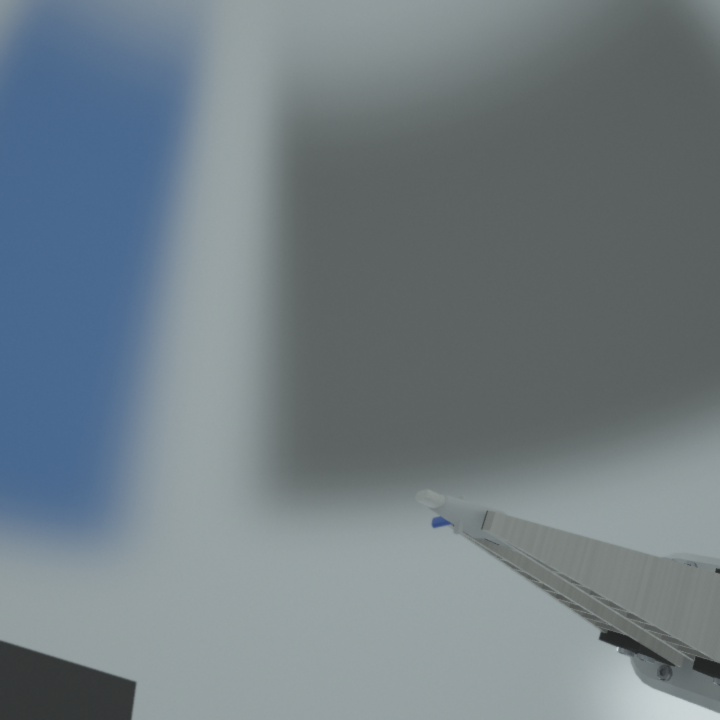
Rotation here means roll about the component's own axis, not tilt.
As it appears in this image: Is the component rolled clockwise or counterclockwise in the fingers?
Counterclockwise
